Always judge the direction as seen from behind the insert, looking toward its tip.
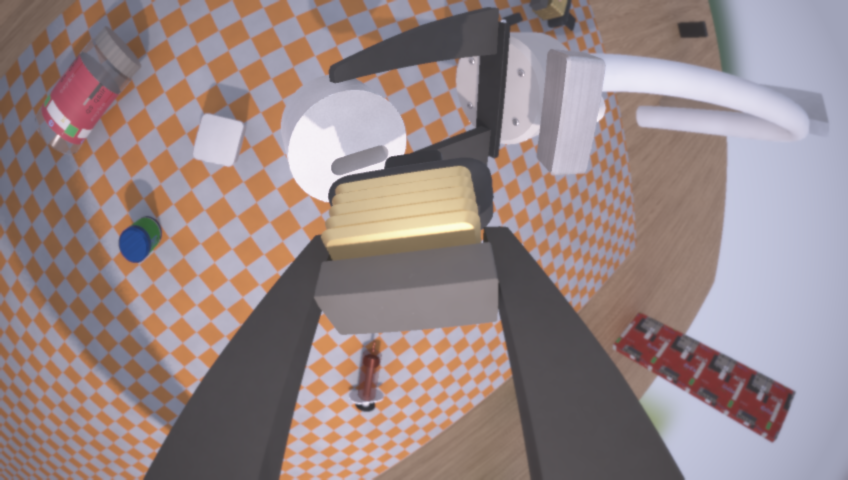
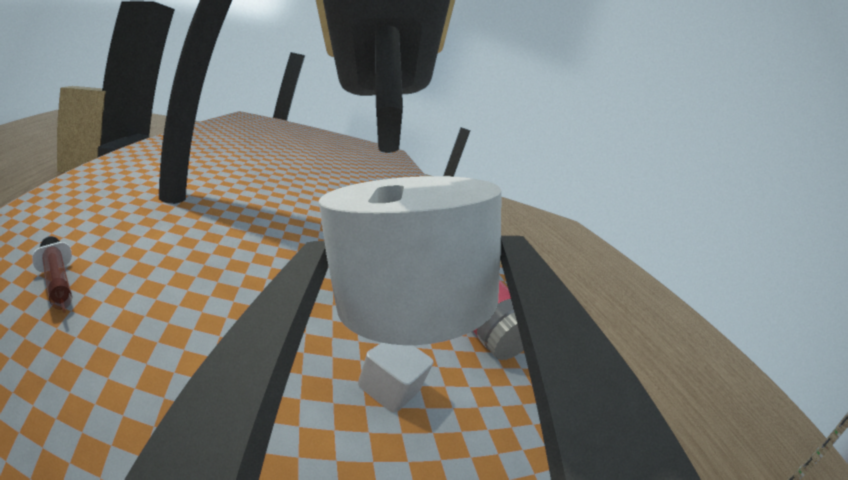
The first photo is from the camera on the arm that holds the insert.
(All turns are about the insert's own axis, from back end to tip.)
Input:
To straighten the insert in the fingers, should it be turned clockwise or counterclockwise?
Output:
Clockwise

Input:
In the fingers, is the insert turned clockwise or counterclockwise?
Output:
Counterclockwise
